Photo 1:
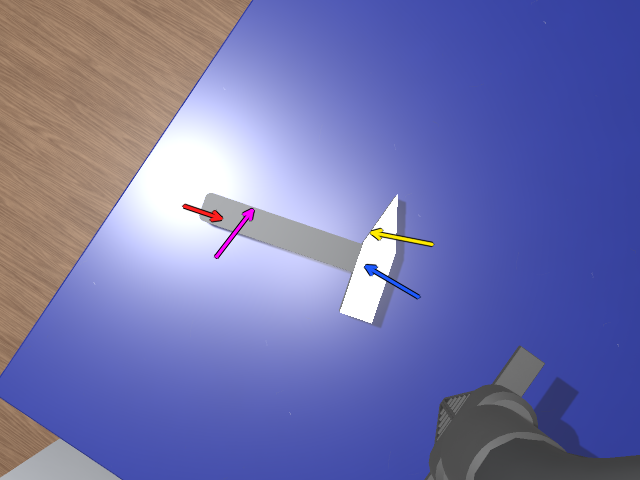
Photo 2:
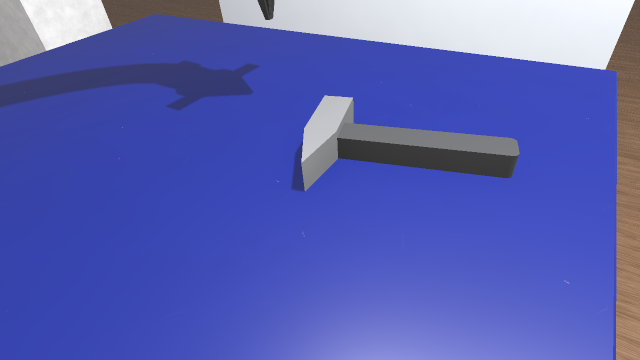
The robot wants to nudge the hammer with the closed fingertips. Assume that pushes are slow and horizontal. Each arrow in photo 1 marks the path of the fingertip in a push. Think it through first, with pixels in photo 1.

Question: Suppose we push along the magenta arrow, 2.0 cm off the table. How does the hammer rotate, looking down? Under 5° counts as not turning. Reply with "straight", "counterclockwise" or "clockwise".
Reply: Center of mass: (364, 265)
Path: (216, 256) to (252, 210)
Looking along the push, its line passes 11.6 cm left of the center of mass.
Pushing on the left turns it clockwise.
Answer: clockwise
